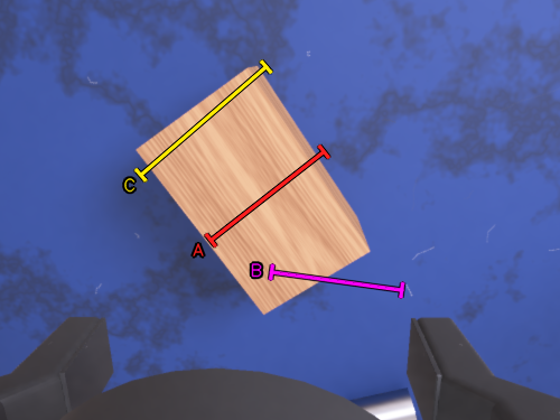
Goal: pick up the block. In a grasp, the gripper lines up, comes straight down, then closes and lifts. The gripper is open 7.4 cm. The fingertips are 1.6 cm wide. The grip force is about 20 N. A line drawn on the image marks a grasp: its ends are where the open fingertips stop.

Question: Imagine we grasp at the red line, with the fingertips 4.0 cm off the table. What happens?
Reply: It's held firmly, and lifts cleanly.
